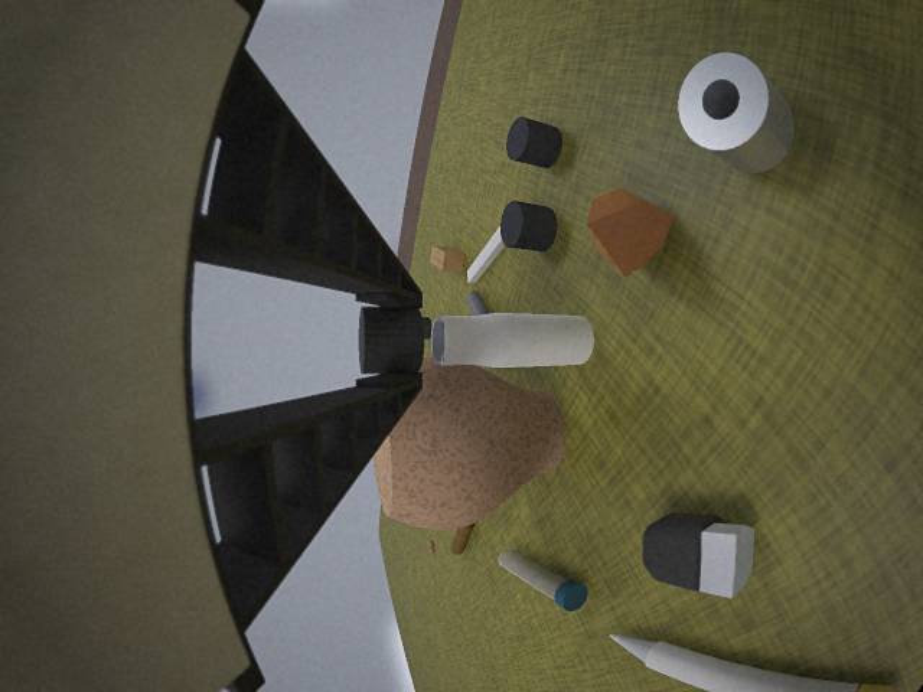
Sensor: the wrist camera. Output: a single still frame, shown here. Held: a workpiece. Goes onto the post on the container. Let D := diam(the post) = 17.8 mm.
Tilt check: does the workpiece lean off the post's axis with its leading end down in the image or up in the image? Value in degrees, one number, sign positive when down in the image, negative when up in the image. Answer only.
0
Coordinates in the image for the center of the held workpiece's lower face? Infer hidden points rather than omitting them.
(416, 340)
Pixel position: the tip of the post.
(437, 340)
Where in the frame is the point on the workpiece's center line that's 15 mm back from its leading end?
(373, 340)
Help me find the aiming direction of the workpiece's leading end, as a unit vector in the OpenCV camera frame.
[0.94, 0.00, 0.33]
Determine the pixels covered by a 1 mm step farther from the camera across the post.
0.8
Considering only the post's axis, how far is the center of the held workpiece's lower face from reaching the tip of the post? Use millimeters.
7.8 mm
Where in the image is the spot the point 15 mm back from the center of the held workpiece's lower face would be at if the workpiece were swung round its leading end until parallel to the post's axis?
(373, 340)
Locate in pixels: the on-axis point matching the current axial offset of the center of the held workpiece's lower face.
(416, 340)
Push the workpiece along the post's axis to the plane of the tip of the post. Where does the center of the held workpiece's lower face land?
(437, 340)
